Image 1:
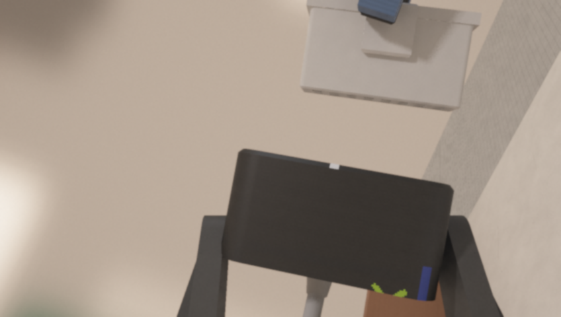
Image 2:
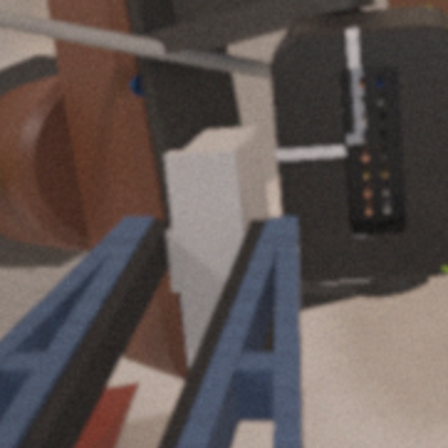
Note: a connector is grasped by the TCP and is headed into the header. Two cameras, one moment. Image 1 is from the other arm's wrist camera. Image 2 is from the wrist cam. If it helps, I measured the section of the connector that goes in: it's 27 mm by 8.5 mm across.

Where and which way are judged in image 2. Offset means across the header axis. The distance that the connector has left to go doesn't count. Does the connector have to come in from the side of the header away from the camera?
Yes

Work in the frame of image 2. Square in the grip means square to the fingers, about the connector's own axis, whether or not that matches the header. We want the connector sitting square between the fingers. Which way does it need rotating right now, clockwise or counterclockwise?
It needs rotating clockwise, by 5°.

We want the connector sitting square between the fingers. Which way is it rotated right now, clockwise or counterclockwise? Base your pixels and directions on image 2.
Right now it's rotated counterclockwise, by 5°.

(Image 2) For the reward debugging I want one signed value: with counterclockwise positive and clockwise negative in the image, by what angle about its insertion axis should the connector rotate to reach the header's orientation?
-2°

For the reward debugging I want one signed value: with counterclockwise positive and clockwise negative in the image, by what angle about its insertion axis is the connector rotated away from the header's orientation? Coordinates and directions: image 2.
2°

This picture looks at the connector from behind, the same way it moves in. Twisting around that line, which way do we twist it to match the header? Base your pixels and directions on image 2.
Clockwise.

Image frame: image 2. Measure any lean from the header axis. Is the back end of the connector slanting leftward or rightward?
It slants leftward.

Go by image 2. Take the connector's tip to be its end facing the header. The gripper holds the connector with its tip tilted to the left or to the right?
The tip is tilted to the right.

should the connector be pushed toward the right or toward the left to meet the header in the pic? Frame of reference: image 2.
toward the right

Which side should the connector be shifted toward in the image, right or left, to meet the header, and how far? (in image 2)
Right, 17 mm

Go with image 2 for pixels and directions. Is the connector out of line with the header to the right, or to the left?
left
